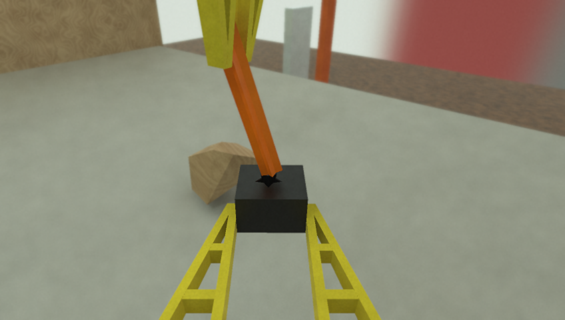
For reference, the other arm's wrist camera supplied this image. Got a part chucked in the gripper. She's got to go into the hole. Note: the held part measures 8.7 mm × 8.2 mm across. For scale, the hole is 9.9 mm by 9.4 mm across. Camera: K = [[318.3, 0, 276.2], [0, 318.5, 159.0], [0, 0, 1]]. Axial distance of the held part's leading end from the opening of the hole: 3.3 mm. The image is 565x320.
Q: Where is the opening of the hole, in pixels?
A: x=268, y=179
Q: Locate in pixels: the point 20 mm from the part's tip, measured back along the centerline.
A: x=257, y=127
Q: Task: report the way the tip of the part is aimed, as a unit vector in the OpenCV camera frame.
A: [0.27, 0.83, 0.49]
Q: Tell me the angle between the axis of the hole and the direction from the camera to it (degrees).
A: 56
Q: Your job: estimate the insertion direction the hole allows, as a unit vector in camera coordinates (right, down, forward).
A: [-0.01, 0.86, 0.51]
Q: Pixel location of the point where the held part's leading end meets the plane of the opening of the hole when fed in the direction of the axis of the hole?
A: x=272, y=178
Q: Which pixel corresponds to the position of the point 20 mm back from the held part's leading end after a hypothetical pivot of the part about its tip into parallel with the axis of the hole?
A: x=272, y=125
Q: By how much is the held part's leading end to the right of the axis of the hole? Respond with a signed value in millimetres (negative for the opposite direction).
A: 1
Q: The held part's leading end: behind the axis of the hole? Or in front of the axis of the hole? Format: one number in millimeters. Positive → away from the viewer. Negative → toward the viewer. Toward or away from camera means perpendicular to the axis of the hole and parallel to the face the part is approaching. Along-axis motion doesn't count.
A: 1
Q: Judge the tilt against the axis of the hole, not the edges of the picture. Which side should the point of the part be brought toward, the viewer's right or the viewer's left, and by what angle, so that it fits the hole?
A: The viewer's left, 16°
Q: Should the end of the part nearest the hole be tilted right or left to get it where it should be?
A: left
